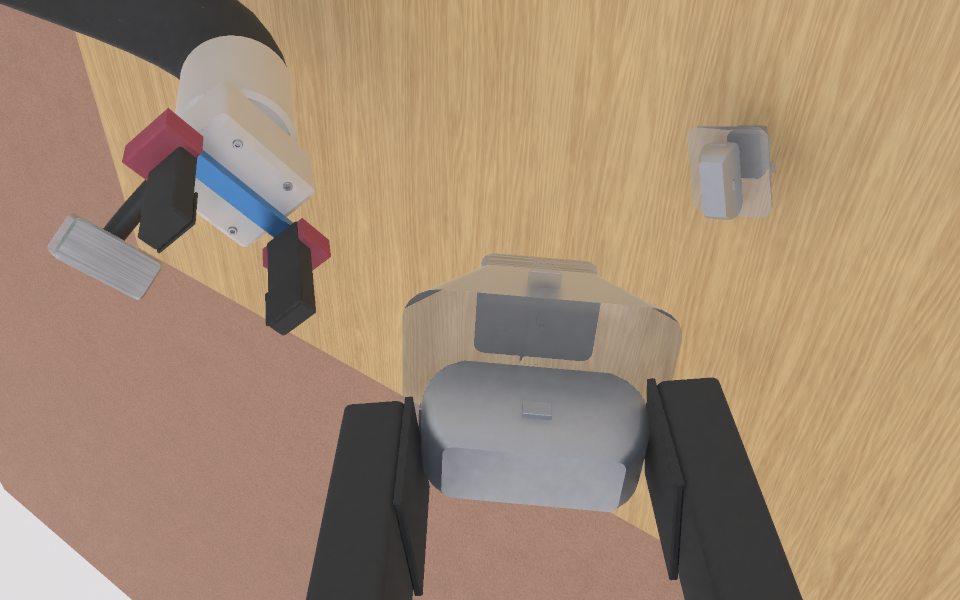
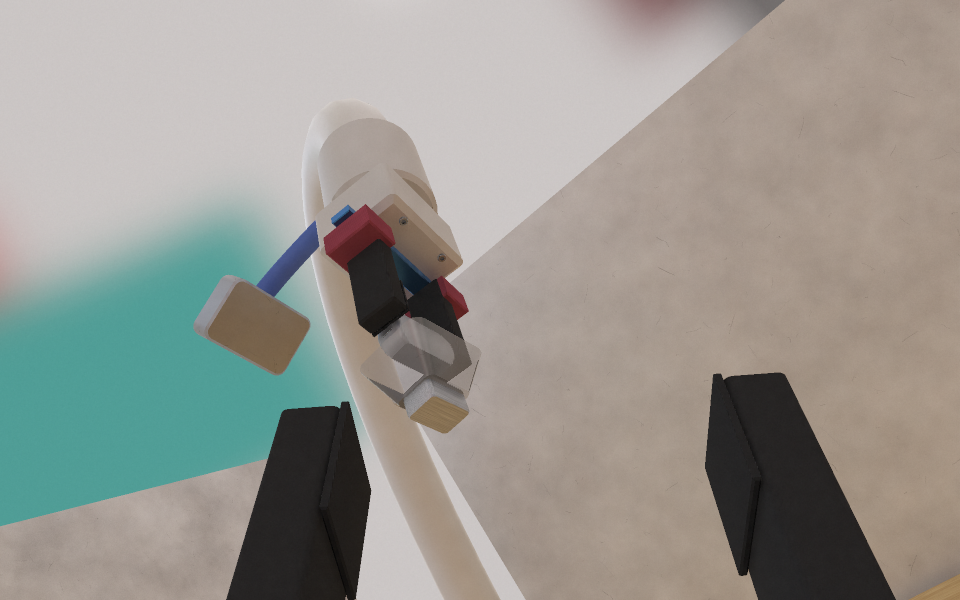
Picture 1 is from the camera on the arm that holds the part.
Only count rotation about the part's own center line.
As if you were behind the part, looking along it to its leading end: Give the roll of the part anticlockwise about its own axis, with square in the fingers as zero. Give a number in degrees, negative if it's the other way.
-9
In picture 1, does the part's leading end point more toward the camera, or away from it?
away
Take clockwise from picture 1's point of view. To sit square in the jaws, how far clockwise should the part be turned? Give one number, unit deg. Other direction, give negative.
-9
